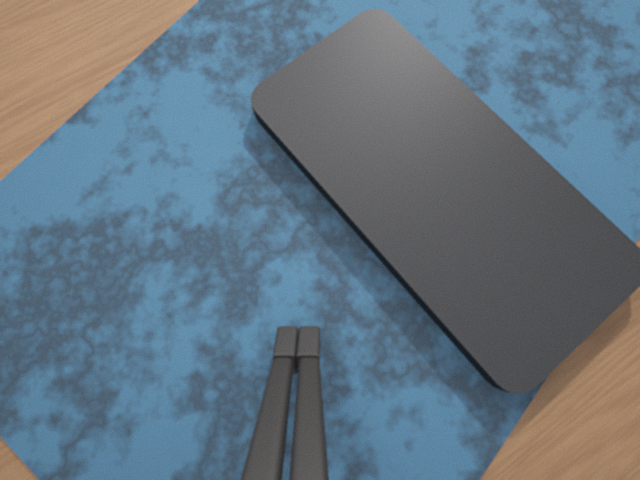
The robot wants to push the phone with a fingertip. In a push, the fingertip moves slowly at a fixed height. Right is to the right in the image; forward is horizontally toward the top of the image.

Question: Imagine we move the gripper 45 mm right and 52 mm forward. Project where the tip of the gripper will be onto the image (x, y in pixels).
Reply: (414, 201)

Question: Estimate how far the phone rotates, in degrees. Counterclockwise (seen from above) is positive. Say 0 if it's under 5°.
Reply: 0
